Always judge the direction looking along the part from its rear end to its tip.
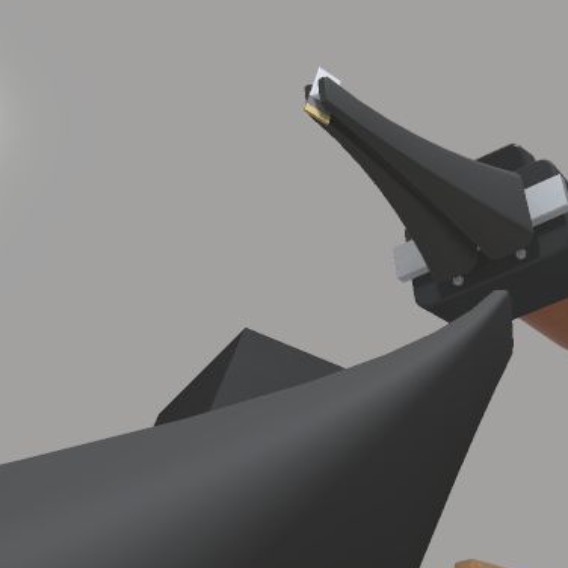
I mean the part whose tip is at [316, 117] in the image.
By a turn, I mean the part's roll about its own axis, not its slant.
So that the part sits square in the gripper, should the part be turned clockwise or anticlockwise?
Anticlockwise

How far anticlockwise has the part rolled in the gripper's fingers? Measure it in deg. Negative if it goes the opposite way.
-22
